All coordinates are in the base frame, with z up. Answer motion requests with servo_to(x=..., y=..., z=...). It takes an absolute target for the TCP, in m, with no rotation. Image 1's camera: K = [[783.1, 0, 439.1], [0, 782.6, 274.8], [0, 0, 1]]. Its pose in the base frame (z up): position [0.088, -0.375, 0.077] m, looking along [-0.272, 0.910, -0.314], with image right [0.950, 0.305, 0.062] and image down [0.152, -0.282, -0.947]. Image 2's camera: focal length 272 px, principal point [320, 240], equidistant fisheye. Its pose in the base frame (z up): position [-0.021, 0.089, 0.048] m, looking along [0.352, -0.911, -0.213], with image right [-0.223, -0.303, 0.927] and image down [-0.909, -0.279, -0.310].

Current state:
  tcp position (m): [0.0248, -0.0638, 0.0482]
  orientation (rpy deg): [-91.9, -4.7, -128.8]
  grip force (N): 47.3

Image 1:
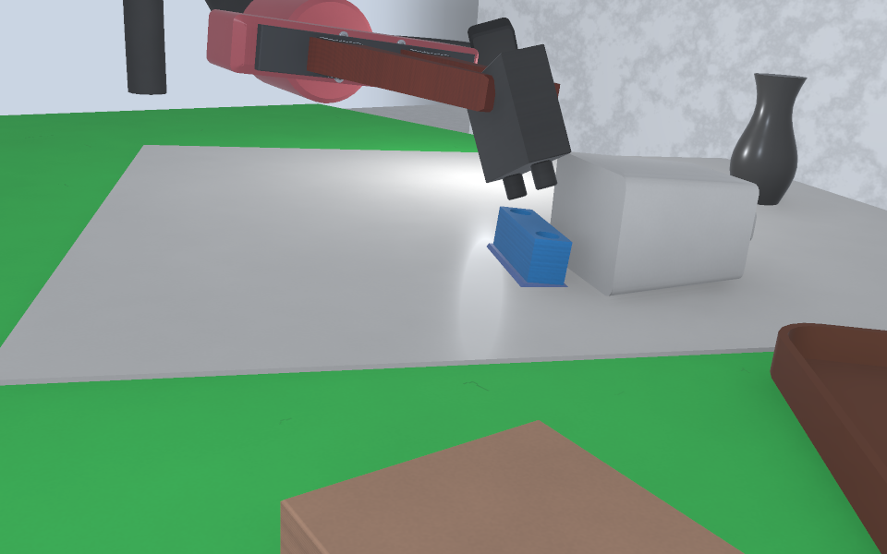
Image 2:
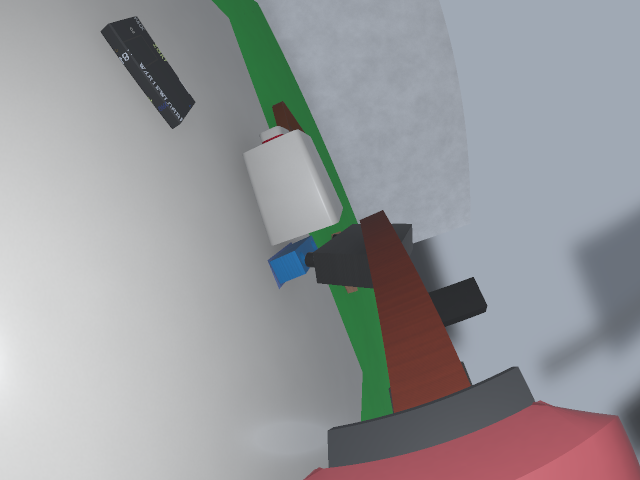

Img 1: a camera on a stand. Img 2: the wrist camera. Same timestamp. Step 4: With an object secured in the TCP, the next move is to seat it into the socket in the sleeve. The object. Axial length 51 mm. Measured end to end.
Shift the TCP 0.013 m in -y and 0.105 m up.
servo_to(x=0.0248, y=-0.0768, z=0.1532)
